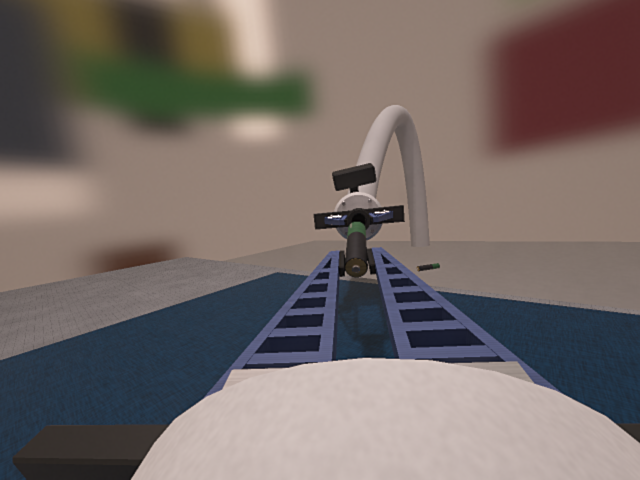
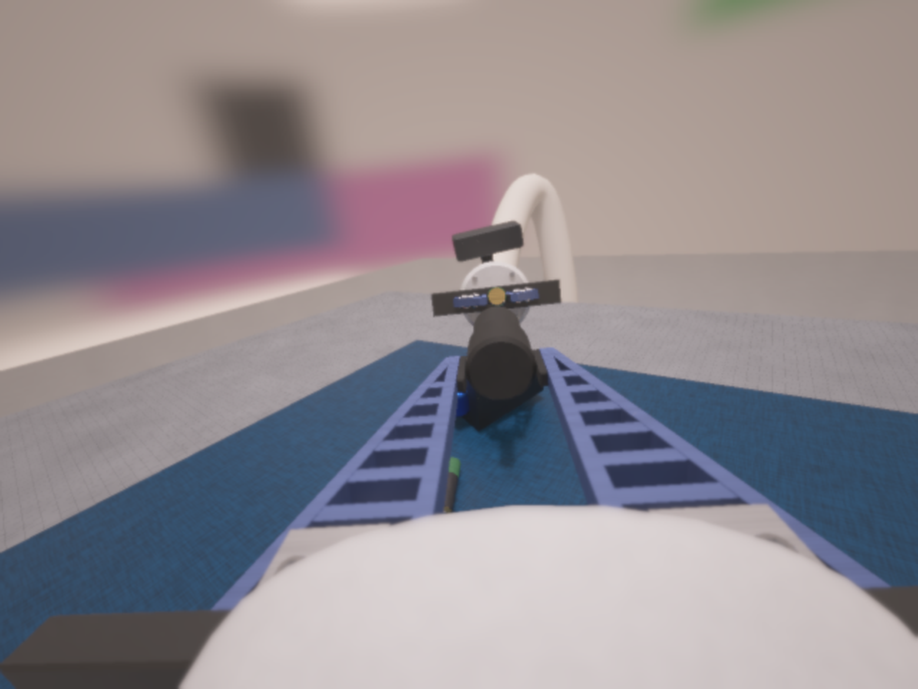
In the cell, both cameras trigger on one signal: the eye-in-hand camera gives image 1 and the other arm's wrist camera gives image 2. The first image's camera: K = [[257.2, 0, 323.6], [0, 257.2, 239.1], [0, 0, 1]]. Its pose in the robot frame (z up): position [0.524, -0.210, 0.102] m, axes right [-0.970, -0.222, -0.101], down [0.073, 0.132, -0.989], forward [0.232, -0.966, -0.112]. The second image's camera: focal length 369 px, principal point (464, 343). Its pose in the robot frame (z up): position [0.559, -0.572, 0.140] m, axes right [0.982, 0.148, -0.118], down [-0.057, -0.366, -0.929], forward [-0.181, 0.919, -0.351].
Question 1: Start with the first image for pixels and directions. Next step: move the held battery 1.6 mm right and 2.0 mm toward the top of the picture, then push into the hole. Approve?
Not yet. Tilt the held battery's tail end 18° toward the top of the picture, pivoting on its tip. Then make that move, and push it straight in.
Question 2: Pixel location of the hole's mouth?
(358, 221)
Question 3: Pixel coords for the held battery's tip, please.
(356, 229)
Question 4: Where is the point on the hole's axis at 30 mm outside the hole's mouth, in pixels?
(359, 223)
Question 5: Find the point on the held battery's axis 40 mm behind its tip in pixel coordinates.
(356, 263)
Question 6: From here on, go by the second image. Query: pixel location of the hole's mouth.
(496, 328)
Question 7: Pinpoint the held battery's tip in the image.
(496, 296)
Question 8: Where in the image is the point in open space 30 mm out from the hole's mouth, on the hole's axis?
(494, 309)
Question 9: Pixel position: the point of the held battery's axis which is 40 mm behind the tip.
(498, 300)
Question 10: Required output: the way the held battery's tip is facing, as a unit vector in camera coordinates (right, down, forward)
[-0.12, 0.06, -0.99]
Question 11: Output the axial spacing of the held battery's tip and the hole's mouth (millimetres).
62.6 mm
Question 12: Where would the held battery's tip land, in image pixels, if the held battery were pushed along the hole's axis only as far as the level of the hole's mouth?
(501, 332)
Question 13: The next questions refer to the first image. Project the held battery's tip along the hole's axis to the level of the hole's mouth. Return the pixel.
(356, 223)
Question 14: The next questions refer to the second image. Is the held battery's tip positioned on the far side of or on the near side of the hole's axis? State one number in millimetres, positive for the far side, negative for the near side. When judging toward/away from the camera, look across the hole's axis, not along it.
1.8
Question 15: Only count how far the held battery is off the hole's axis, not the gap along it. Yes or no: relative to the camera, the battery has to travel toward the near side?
Yes
